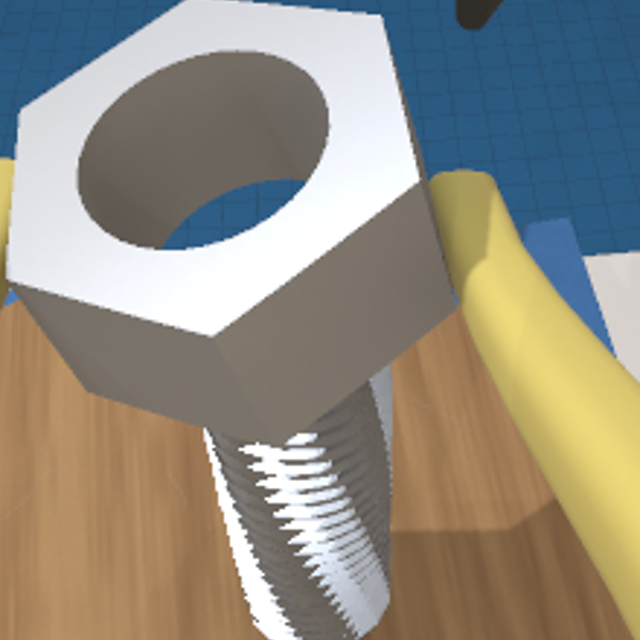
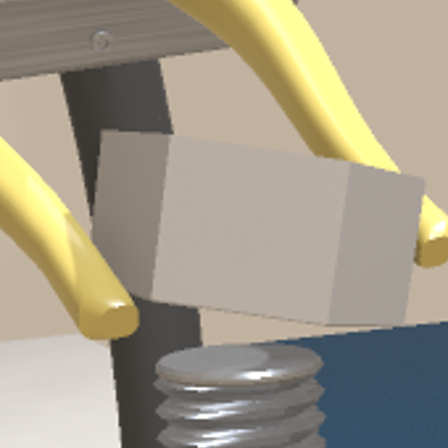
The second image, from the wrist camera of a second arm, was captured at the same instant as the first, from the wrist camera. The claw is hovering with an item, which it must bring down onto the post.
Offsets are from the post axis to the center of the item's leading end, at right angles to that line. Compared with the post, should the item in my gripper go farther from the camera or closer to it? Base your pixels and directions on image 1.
It should go farther from the camera.

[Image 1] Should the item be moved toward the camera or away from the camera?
away from the camera

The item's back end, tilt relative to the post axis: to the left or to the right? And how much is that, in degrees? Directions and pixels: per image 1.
11° left

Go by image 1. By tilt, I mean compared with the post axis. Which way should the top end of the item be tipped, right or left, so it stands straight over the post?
It should be tipped right.

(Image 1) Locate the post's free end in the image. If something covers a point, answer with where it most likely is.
[283, 299]

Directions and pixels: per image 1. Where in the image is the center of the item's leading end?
[260, 270]

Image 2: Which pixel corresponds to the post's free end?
[238, 357]

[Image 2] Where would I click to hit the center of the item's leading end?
[245, 304]

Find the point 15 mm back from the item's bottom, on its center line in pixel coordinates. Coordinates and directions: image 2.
[260, 194]

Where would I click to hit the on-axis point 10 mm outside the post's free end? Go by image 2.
[234, 285]

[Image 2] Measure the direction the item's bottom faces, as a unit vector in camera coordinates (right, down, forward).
[-0.14, 0.97, 0.20]

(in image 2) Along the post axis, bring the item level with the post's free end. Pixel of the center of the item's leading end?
[248, 354]

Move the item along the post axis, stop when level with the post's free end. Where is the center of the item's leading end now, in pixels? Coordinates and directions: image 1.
[265, 308]
